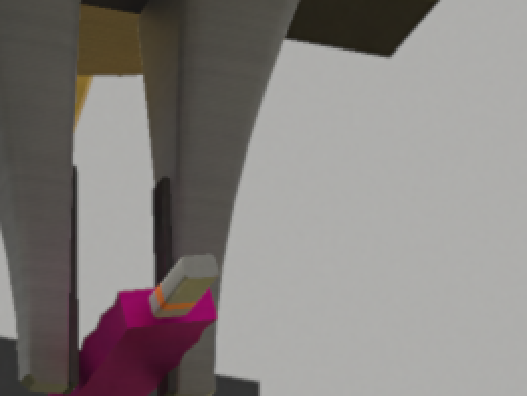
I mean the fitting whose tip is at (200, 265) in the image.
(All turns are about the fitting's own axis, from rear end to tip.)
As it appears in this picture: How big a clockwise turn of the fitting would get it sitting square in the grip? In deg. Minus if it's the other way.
+12
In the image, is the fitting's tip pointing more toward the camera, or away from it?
Toward
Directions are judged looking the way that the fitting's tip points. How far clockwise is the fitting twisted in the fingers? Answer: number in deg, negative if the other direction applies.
+12
